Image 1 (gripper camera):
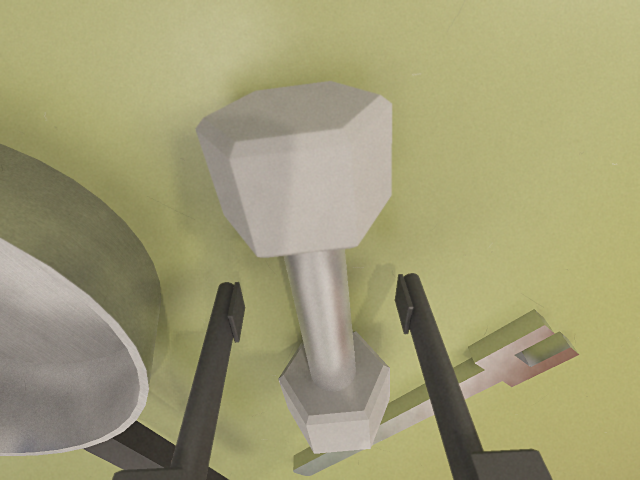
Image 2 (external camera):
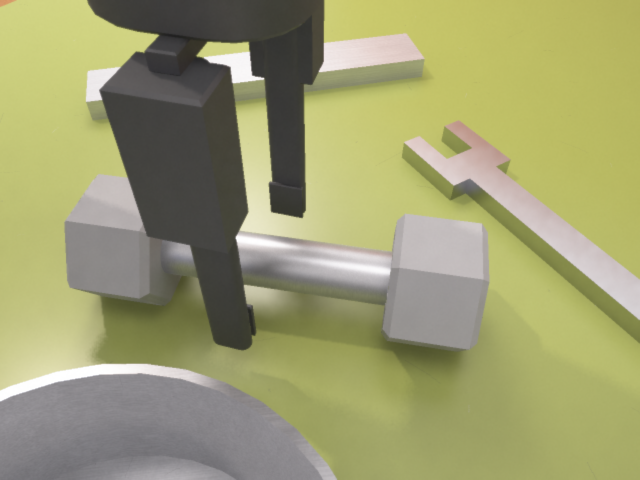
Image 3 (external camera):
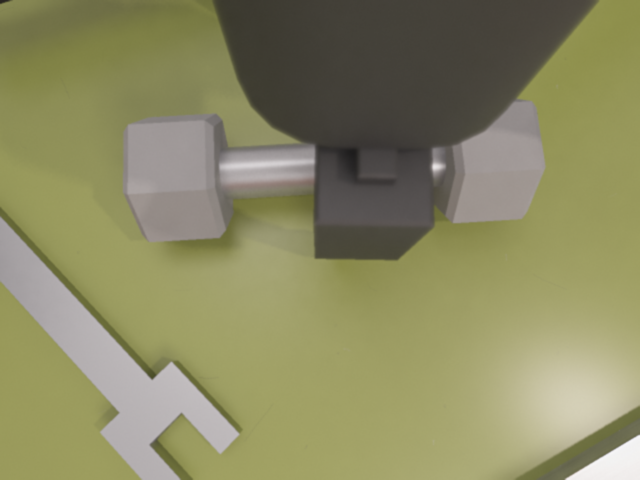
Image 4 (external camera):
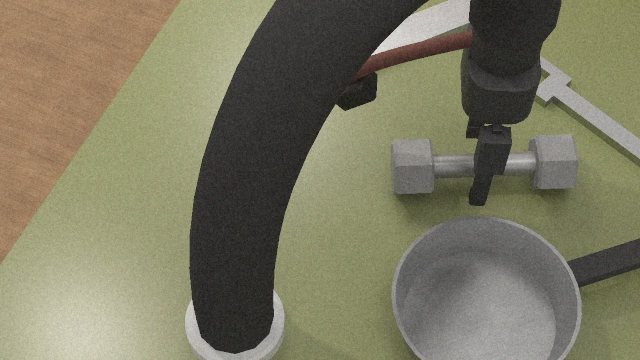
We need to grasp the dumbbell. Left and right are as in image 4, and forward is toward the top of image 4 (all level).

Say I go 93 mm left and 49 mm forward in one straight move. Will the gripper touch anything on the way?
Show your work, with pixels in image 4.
Path of the gripper's tip: (475, 167) to (379, 127)
Height above the table: 22 mm to 22 mm
After 37 mm, a finger hits the dumbbell at (433, 183).
Answer: Yes
